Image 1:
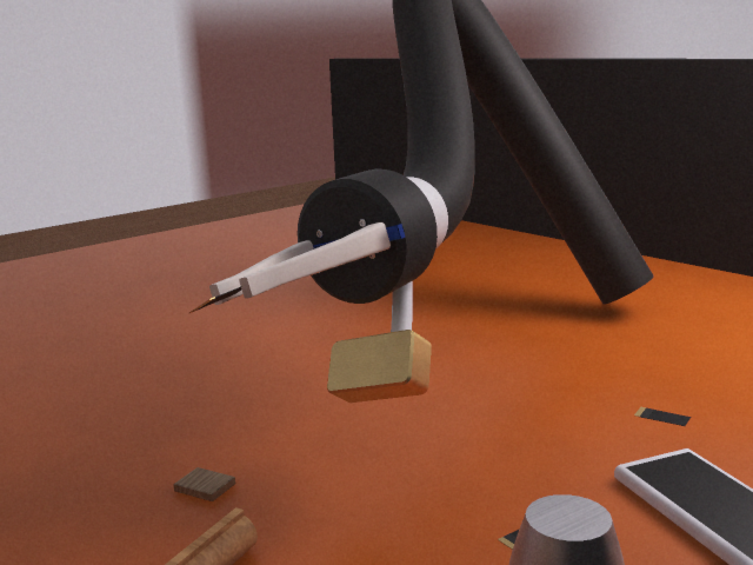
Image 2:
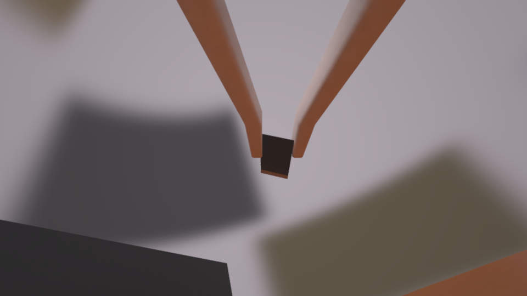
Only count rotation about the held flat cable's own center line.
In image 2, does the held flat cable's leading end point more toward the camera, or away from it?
Away
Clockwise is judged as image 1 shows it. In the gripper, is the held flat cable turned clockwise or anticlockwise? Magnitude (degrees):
15.2° anticlockwise
